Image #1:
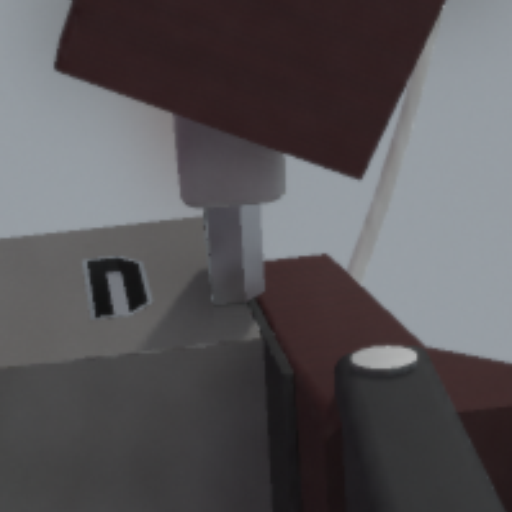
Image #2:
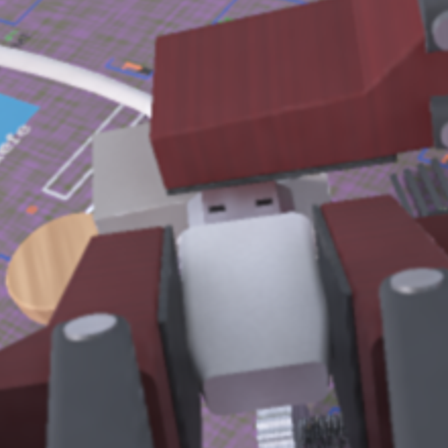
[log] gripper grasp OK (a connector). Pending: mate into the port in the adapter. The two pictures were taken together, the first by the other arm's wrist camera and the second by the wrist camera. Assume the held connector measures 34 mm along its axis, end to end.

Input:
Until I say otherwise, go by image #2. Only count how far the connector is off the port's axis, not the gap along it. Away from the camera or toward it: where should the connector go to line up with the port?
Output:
Away from it
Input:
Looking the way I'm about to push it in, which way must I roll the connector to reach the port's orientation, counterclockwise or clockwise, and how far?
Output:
Counterclockwise, 4.5°.
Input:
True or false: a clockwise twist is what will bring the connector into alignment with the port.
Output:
False
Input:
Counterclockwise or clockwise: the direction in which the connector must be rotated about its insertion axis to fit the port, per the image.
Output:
counterclockwise
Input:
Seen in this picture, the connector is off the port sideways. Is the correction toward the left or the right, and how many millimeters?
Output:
Toward the left, 2.4 mm
